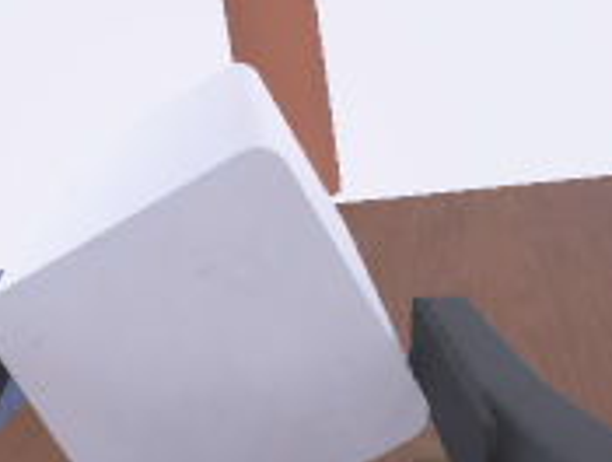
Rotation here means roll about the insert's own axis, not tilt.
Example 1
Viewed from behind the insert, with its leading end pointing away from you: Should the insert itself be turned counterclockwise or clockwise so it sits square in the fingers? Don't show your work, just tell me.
Clockwise
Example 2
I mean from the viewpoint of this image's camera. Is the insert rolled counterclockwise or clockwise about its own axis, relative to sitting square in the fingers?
Counterclockwise
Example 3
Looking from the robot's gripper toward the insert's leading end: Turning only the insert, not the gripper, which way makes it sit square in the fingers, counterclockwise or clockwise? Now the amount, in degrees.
Clockwise, 30 degrees
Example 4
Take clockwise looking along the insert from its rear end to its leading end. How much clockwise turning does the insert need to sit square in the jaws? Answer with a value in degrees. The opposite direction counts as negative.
30
